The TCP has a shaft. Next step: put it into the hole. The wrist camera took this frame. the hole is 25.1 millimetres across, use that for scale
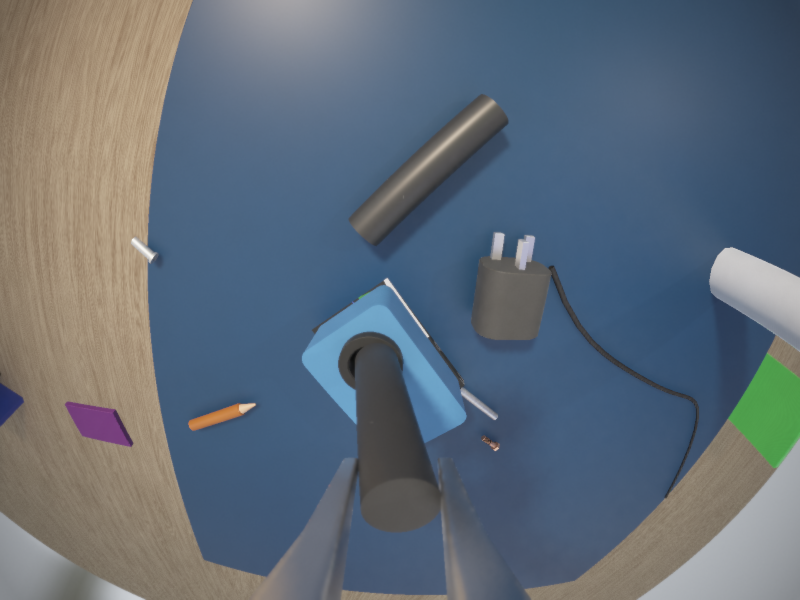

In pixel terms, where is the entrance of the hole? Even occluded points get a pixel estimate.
(370,367)

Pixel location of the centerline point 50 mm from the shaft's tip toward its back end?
(383,407)

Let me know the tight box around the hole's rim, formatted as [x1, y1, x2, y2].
[348, 347, 391, 385]

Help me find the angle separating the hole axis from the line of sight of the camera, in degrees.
29 deg

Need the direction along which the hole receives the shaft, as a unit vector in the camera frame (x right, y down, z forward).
[0.01, -0.31, 0.95]

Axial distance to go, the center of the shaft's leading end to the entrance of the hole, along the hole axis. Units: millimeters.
2.2 mm

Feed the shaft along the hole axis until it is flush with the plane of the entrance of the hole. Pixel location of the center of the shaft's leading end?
(376,361)

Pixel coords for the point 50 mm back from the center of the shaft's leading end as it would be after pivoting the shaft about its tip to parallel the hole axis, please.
(367,414)

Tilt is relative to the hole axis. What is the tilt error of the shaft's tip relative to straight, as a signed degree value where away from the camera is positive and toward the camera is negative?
+6°

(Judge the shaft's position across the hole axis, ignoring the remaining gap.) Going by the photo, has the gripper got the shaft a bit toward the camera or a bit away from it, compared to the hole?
A bit toward the camera, 4.5 mm.

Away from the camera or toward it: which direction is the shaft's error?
Toward the camera.

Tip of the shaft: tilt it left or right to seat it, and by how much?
Right by 8°

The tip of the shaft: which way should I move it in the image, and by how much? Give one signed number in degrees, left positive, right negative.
-8°
